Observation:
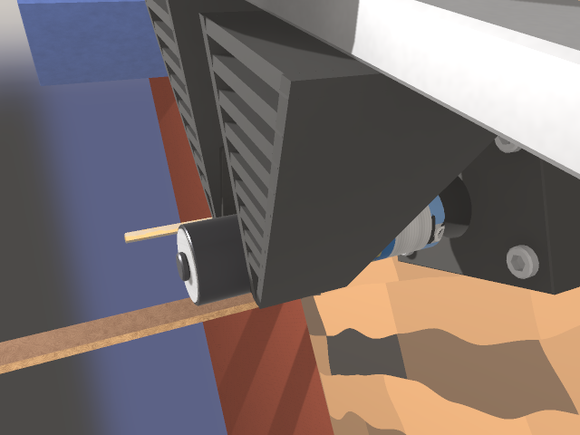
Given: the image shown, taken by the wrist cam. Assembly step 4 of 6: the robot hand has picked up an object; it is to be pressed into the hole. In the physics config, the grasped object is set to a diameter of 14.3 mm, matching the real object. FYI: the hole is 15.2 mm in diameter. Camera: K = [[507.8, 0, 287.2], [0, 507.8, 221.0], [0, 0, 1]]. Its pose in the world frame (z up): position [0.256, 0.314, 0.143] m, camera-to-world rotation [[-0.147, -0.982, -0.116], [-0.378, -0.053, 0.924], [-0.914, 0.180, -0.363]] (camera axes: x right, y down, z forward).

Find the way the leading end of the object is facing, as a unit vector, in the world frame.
[0.01, 0.01, -1.00]
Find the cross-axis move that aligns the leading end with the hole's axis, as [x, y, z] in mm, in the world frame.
[0.4, 2.6, 0.0]
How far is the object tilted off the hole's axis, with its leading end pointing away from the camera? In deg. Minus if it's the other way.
0.7
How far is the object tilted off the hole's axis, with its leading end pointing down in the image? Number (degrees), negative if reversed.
-0.4
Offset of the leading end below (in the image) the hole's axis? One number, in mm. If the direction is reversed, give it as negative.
1
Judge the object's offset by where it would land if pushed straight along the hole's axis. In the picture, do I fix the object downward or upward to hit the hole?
Fix it upward in the picture.
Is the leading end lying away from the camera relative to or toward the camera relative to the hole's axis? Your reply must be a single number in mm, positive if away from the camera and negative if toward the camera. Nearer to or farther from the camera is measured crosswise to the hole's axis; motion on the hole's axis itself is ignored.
-3
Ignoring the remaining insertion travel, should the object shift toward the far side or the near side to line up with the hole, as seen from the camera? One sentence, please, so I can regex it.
It should shift toward the far side.
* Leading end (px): (423, 213)
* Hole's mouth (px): (446, 204)
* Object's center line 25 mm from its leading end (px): (316, 236)
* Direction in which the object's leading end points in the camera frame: [0.91, -0.19, 0.37]
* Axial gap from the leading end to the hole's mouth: 8 mm
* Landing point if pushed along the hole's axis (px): (455, 206)
